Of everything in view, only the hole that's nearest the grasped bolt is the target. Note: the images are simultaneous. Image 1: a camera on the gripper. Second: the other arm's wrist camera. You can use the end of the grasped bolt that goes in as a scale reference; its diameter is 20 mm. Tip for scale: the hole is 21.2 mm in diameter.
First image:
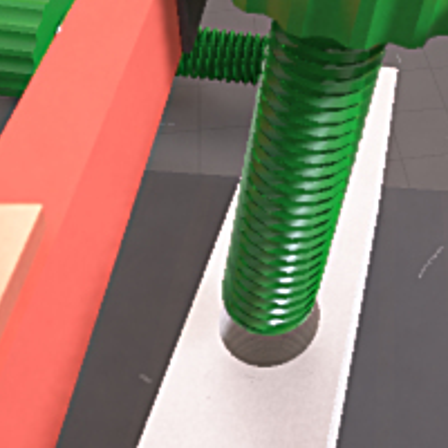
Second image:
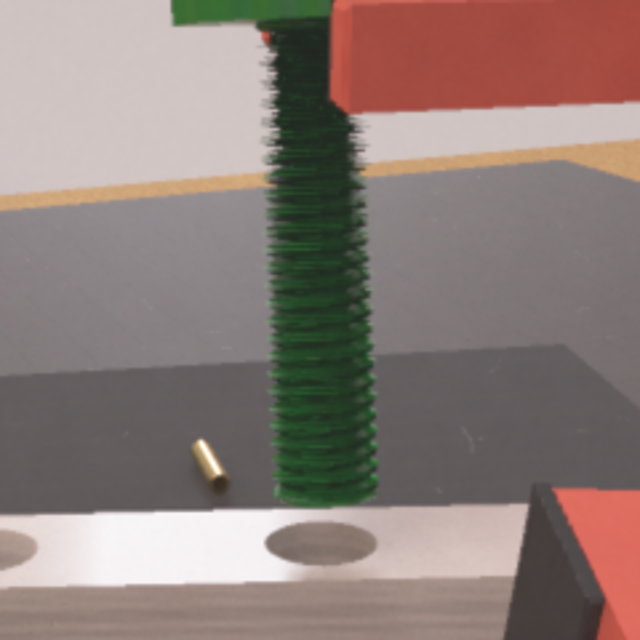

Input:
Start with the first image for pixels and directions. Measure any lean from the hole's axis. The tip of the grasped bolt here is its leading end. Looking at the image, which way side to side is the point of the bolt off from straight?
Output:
Left
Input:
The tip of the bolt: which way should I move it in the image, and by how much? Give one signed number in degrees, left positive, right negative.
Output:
-7°
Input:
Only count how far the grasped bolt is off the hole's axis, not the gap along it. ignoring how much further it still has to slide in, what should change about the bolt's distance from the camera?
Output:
make it farther
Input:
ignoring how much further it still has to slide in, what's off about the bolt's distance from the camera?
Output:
it's too close
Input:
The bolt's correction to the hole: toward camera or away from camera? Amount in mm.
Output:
Away from camera, 0.8 mm.
